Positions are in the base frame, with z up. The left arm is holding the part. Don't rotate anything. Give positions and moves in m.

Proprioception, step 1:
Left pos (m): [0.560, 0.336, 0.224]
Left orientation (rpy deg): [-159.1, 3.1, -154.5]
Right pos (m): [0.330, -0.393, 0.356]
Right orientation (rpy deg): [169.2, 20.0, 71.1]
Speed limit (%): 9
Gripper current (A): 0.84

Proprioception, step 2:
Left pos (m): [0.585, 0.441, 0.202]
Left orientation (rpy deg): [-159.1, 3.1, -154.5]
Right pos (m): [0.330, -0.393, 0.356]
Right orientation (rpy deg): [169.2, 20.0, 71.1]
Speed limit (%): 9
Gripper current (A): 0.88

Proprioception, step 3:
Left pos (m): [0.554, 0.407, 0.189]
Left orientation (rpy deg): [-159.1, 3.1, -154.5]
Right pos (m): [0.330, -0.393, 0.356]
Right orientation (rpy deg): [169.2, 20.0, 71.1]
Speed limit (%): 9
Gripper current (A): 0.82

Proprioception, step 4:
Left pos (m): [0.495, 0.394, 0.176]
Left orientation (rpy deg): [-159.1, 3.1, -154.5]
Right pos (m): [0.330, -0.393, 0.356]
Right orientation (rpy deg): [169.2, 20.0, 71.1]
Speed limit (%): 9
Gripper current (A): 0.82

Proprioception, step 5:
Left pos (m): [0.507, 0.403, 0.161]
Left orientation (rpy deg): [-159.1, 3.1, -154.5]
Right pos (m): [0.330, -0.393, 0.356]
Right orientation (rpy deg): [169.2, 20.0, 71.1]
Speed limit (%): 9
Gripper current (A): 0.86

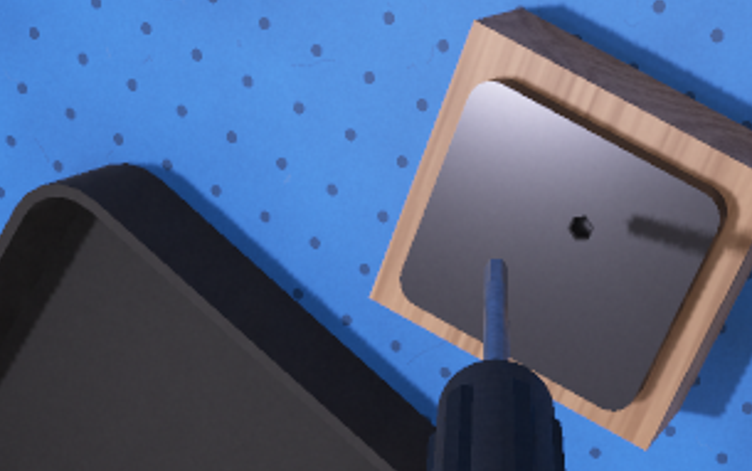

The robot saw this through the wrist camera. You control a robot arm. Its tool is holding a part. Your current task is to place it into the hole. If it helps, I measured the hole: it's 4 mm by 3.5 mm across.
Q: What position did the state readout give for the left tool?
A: [0.507, 0.403, 0.161]
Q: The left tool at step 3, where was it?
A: [0.554, 0.407, 0.189]
